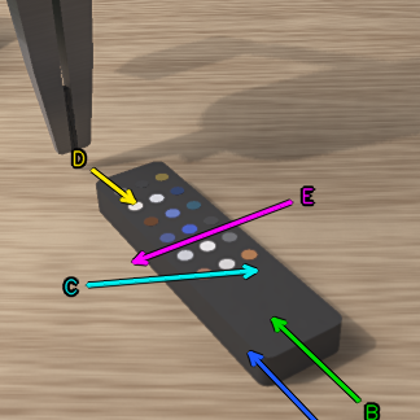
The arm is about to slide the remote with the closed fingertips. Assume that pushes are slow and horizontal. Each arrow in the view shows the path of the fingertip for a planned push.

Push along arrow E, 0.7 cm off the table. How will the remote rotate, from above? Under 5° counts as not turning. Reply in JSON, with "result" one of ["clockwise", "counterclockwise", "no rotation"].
{"result": "counterclockwise"}
